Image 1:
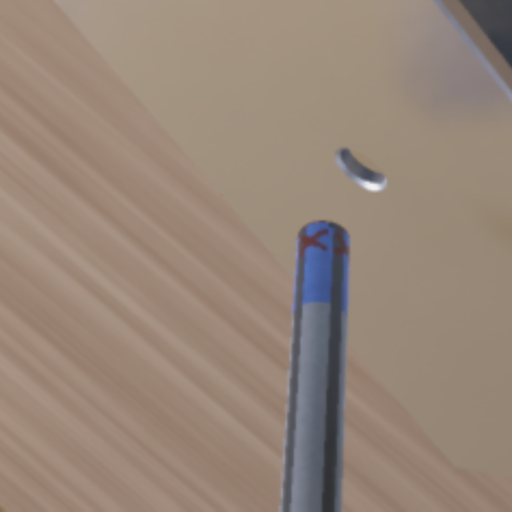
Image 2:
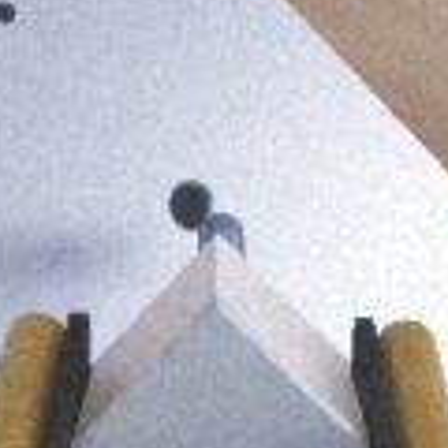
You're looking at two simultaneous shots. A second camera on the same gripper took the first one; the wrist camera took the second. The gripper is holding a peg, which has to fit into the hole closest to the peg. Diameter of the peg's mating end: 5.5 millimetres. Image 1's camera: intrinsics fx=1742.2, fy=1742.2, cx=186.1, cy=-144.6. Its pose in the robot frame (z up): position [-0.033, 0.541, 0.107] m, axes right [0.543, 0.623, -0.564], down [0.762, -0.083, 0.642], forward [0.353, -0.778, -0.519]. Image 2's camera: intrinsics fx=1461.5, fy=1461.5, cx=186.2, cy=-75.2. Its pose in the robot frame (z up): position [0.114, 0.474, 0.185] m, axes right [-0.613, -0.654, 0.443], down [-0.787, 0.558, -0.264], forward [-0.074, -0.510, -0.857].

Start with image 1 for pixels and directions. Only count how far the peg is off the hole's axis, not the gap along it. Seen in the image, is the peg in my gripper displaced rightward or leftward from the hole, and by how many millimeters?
Rightward, 1.1 mm
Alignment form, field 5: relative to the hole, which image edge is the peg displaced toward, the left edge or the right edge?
Right edge
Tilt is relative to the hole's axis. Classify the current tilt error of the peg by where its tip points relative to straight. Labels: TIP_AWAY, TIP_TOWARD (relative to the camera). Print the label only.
TIP_AWAY
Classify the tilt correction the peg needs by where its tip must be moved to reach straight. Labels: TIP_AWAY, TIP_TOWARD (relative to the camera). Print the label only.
TIP_TOWARD
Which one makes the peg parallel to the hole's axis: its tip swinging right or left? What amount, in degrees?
23° right
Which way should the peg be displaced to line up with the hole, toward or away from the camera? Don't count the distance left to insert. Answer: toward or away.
away
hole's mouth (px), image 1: (360,169)
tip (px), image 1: (323,239)
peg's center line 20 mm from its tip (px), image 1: (316,396)
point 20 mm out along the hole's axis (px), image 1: (262,309)
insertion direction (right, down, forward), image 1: [0.56, -0.64, 0.52]
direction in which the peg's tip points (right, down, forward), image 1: [0.10, -0.57, 0.81]
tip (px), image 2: (221,235)
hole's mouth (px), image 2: (192,205)
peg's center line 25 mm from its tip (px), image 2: (221,287)
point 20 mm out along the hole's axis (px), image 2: (269,188)
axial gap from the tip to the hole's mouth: 11.7 mm
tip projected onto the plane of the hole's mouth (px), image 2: (178,243)
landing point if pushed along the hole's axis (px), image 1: (380,157)
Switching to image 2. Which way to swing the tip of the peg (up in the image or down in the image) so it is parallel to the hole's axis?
down
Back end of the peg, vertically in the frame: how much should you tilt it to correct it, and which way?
11°, up
